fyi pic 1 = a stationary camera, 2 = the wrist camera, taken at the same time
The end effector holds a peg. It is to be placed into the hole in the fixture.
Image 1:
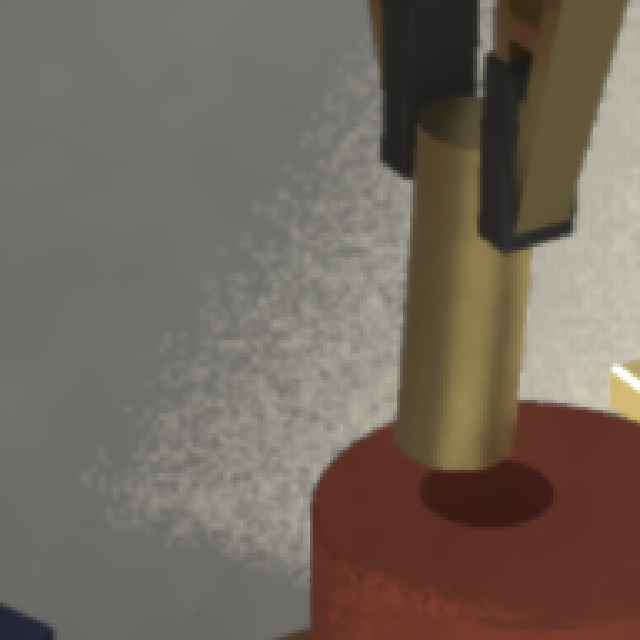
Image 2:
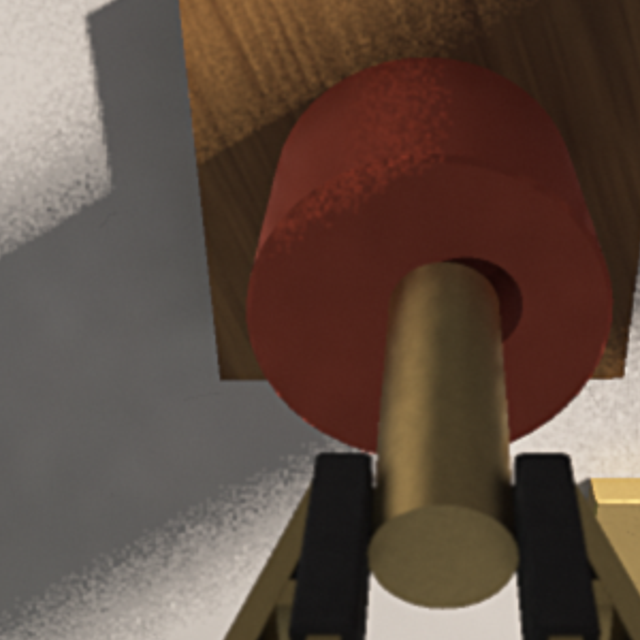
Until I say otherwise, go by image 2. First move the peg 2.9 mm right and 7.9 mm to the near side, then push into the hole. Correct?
No. That move goes the wrong way. Swing the peg's rear end 2.3° right, pivoting on its tip. Move the peg 2.9 mm right and 7.9 mm to the far side. Then guide it straight in.
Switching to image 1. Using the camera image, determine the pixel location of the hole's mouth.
[486, 491]
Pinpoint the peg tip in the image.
[453, 438]
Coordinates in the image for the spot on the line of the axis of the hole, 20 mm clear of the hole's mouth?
[492, 353]
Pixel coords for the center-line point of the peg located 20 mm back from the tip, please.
[466, 295]
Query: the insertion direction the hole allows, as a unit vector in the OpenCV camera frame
[-0.06, 0.84, 0.54]
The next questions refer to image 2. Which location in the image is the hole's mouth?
[464, 307]
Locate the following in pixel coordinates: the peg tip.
[443, 308]
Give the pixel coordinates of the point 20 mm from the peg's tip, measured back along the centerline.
[443, 408]
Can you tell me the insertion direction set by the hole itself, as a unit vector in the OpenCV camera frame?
[-0.02, -0.49, 0.87]
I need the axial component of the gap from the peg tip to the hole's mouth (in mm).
11.9
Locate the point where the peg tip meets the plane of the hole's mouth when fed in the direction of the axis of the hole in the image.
[440, 263]
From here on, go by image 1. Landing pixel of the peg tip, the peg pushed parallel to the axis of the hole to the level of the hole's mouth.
[451, 520]
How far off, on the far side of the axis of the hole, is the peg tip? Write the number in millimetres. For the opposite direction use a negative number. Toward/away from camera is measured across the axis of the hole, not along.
-7.2
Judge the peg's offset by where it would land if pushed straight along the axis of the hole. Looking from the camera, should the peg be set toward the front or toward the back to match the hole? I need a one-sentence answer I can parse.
It should be set toward the back.
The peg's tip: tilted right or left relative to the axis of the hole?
Left
